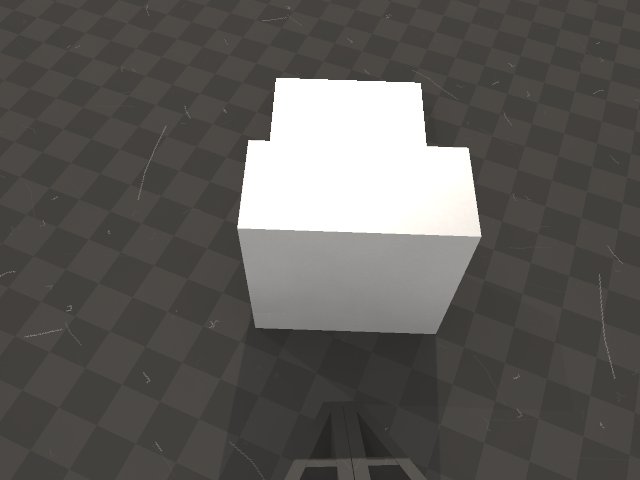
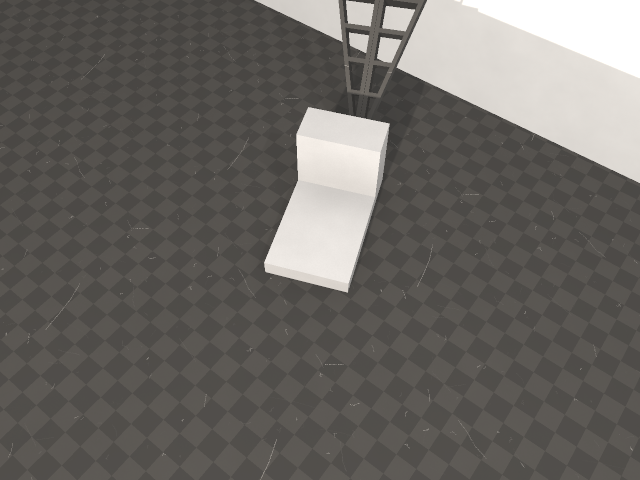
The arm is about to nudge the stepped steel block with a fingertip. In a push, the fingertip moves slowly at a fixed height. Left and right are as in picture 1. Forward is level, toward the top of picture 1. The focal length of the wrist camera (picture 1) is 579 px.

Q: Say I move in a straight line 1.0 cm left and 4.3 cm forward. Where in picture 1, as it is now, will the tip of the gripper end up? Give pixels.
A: (307, 287)

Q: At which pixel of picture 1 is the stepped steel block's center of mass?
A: (349, 212)

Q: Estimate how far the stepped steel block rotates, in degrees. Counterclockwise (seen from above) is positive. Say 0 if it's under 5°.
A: -8
